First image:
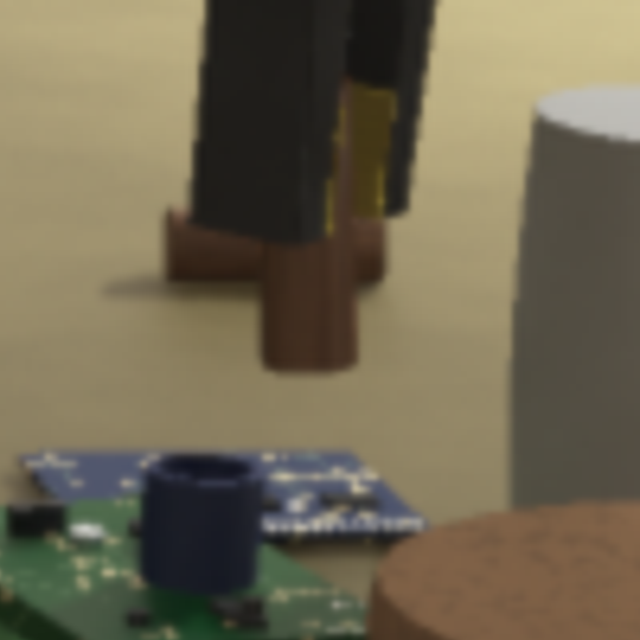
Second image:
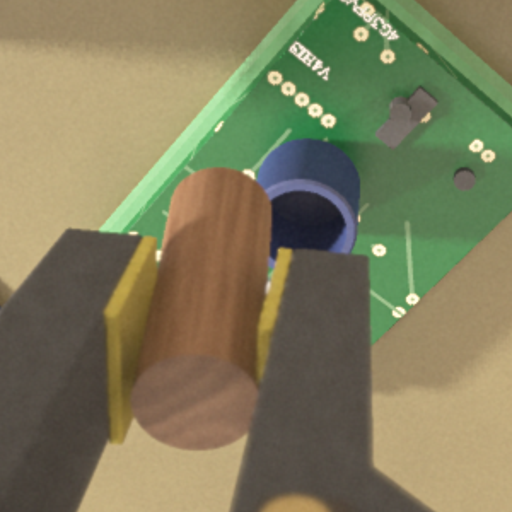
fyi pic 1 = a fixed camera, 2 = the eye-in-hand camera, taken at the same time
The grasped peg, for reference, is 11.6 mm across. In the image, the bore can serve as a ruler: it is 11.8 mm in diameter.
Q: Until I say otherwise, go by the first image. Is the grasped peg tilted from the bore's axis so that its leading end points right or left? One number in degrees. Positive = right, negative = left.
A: 5.4
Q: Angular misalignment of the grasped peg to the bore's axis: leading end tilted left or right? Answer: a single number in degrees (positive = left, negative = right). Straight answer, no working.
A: -5.4
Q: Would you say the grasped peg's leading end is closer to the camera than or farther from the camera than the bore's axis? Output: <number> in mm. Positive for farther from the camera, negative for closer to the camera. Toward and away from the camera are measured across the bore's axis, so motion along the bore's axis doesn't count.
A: 4.2
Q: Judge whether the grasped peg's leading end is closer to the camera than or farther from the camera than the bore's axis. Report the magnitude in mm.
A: 4.2 mm farther
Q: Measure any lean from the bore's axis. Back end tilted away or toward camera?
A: toward
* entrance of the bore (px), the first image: [205, 467]
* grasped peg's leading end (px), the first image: [309, 362]
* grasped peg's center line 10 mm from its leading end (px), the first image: [307, 281]
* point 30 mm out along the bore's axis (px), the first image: [221, 221]
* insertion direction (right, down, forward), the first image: [-0.05, 0.95, 0.30]
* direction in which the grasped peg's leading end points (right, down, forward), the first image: [0.05, 0.95, 0.32]
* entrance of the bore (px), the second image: [301, 230]
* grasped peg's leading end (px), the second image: [221, 210]
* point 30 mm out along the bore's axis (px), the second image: [281, 360]
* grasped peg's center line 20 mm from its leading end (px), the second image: [208, 312]
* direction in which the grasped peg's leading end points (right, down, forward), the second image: [-0.12, -0.55, 0.82]
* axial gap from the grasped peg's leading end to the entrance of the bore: 12.6 mm
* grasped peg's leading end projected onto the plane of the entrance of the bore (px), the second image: [235, 165]
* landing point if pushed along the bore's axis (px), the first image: [302, 464]
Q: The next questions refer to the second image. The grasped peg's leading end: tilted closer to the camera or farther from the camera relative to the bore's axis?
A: closer
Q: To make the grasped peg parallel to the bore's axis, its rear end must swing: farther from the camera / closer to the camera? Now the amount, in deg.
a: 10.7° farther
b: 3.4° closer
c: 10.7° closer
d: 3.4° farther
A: b
